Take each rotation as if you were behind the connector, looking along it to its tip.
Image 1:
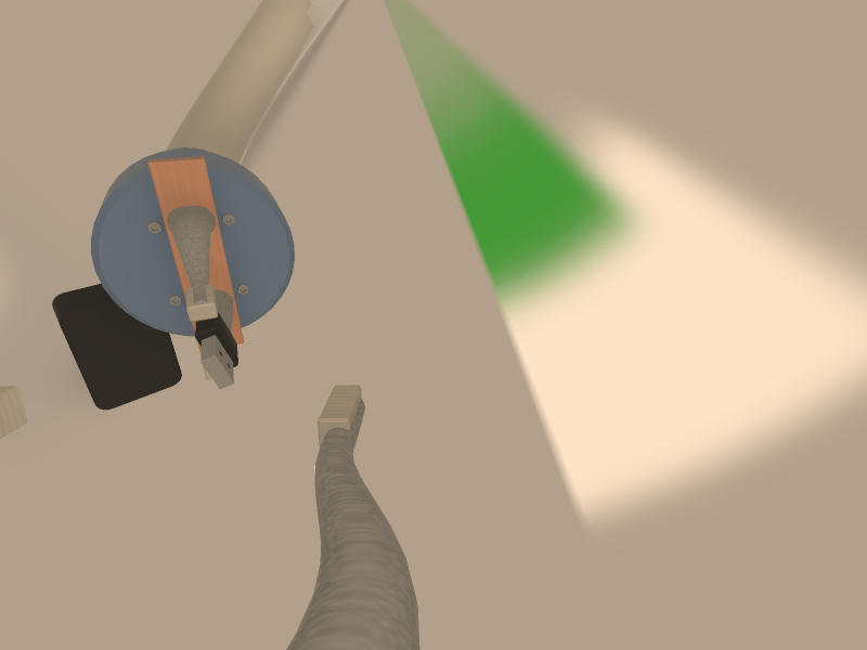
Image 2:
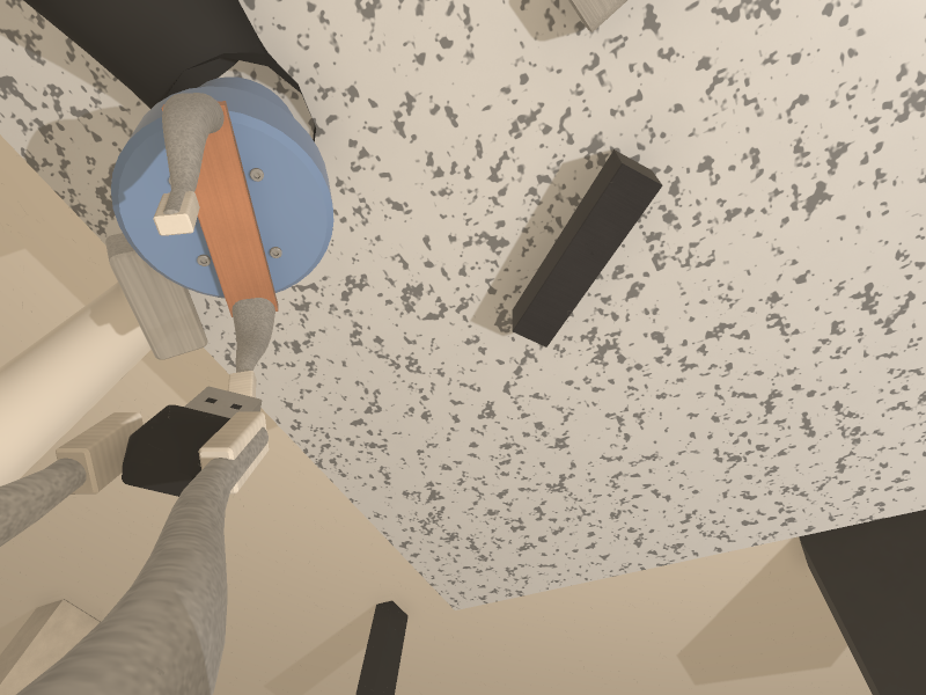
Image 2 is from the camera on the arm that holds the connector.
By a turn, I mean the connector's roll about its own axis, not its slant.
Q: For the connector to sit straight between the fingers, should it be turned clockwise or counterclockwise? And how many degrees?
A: counterclockwise, 15°
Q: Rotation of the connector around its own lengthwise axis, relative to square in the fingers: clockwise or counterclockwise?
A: clockwise
